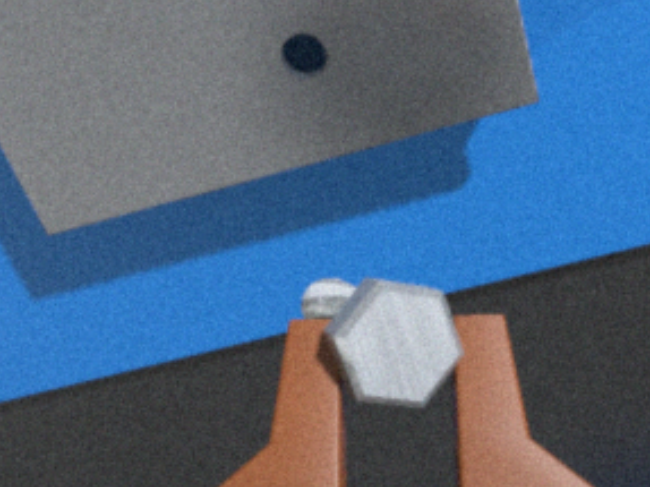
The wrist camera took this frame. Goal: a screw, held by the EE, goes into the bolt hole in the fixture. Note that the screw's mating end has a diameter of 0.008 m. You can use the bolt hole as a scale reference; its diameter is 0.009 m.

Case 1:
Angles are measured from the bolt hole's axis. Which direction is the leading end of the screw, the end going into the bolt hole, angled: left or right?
left
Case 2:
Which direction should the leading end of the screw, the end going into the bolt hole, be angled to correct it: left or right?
right
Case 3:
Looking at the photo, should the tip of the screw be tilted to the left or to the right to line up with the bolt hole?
To the right.
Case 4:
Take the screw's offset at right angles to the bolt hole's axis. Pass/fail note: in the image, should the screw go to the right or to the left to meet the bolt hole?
To the left
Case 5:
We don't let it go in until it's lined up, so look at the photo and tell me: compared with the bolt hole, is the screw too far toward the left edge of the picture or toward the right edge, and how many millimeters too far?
Toward the right edge, 11.0 mm
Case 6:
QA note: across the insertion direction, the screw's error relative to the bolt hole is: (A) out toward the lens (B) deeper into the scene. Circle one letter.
B
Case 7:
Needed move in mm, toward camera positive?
10.6 mm
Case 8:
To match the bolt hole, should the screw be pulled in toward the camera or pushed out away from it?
Pulled in
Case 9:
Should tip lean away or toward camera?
toward
